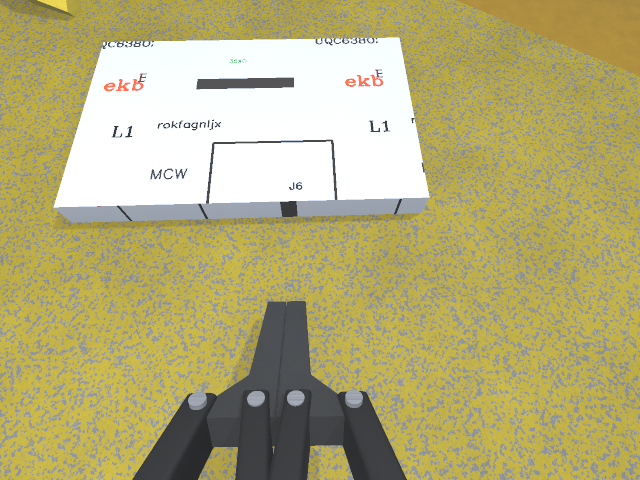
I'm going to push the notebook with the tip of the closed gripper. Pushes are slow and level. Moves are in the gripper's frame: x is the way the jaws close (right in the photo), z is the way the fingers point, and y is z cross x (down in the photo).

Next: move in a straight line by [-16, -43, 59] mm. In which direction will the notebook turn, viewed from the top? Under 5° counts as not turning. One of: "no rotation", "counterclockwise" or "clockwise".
no rotation
